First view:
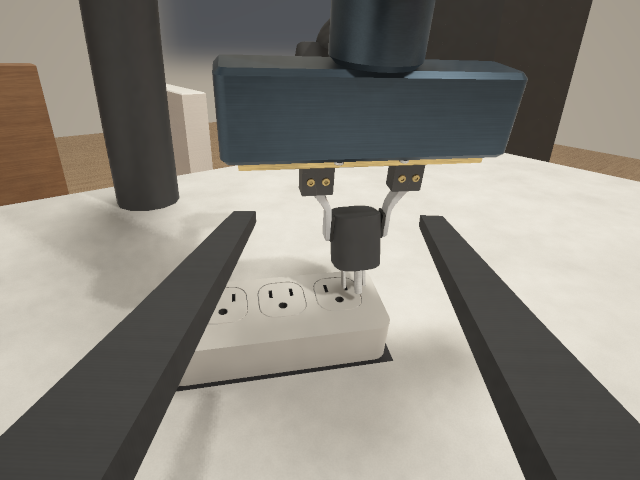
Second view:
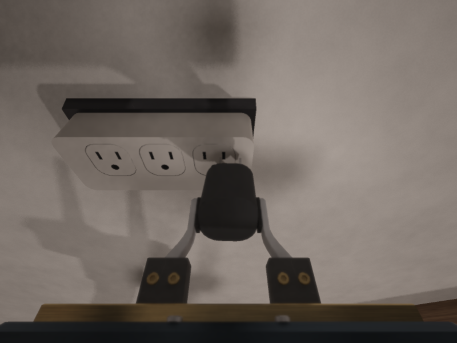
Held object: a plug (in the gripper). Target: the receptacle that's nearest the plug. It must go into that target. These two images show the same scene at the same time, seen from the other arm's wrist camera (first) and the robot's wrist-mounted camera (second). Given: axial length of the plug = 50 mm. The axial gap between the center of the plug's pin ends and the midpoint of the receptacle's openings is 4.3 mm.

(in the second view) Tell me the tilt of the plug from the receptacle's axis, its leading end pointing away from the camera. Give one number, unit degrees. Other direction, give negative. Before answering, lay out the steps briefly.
Leading end at [230, 168]
30 mm back along its center line: [229, 195]
If it were straight, that would be at [230, 206]
The difference has a component of 8.8 px closer to the camera
At about 1.01 px/mm, that's 8.8 / 1.01 = 8.7 mm
Its rear end leans asin(8.7 / 30) = 17° that way, so its leading end points farther from the camera
Final answer: 17
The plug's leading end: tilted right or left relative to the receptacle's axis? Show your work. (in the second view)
Leading end at [230, 168]
30 mm back along its center line: [229, 195]
If it were straight, that would be at [230, 206]
The difference has a component of 2.2 px left
At about 1.77 px/mm, that's 2.2 / 1.77 = 1.2 mm
Its rear end leans asin(1.2 / 30) = 2° that way, so its leading end points right
Final answer: right
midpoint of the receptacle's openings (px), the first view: [337, 293]
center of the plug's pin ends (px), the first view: [355, 288]
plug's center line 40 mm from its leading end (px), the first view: [354, 227]
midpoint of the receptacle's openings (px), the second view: [214, 161]
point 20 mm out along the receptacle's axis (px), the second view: [213, 184]
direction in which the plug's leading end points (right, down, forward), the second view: [0.03, -0.51, 0.86]
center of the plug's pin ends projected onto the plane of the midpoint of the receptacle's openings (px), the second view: [230, 163]
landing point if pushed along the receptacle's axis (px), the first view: [354, 294]
